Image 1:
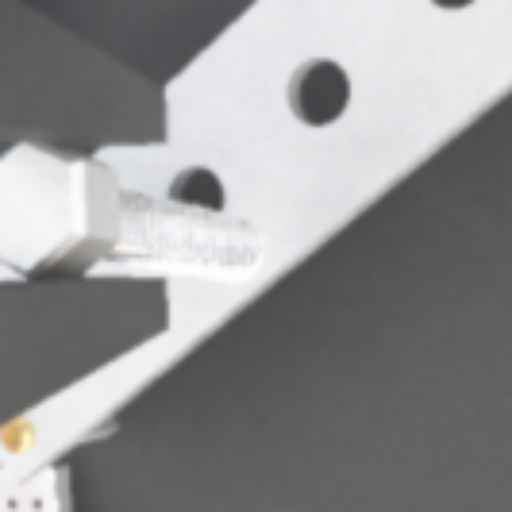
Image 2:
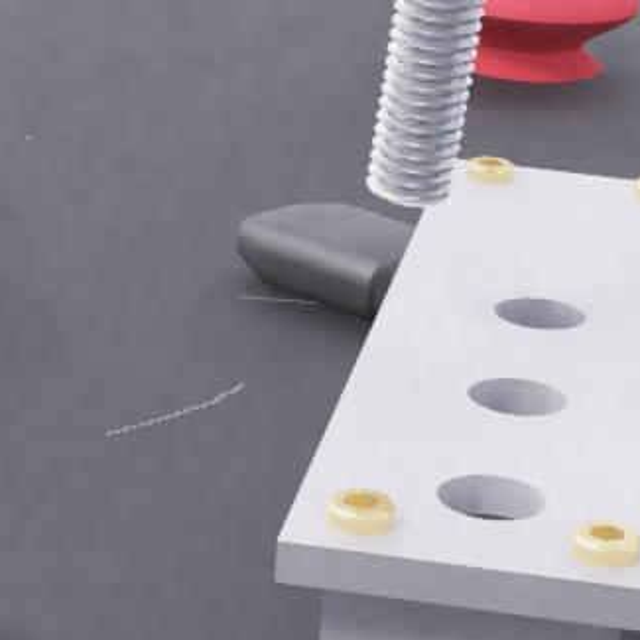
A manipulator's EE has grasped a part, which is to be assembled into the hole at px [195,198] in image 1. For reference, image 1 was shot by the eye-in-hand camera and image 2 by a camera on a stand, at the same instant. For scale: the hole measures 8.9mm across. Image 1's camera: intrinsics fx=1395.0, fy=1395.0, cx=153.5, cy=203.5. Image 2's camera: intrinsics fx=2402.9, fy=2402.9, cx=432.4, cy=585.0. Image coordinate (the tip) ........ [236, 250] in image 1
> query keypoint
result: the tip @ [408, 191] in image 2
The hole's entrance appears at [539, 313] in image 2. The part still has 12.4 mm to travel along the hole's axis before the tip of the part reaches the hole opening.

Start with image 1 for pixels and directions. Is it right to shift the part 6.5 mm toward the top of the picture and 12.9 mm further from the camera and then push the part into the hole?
Not yet. Swing the part's tail end 6° toward the bottom of the picture, pivoting on its tip. Then make that move, and guide it straight in.
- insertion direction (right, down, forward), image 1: [0.52, 0.01, 0.85]
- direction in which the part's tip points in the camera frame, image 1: [0.52, 0.13, 0.85]
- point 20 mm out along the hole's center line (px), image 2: [562, 109]
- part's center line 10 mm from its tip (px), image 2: [425, 87]
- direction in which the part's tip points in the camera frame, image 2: [-0.16, 0.85, 0.50]
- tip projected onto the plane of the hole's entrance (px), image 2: [397, 318]
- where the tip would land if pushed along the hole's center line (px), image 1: [282, 248]

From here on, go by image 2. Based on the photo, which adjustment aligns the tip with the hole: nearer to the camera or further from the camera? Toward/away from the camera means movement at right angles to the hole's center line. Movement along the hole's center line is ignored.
further

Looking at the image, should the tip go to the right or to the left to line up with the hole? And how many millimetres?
right, 13.4 mm

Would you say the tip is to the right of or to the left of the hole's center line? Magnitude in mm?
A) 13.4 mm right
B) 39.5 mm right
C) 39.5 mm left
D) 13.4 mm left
D
